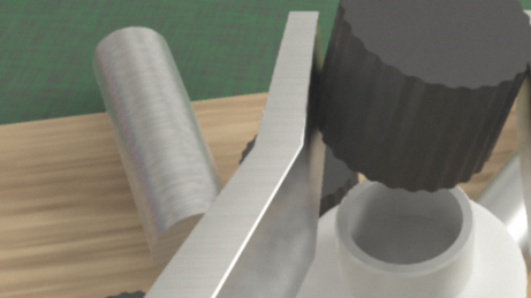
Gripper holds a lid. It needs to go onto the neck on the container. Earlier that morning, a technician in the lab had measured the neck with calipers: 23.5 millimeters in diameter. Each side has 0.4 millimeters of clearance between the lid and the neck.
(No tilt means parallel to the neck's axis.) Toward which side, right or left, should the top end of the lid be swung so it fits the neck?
left
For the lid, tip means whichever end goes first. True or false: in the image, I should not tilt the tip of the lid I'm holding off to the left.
True
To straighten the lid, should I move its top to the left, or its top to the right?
Top to the left
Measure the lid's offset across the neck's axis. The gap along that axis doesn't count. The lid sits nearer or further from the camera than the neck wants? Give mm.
Further, 7.8 mm.
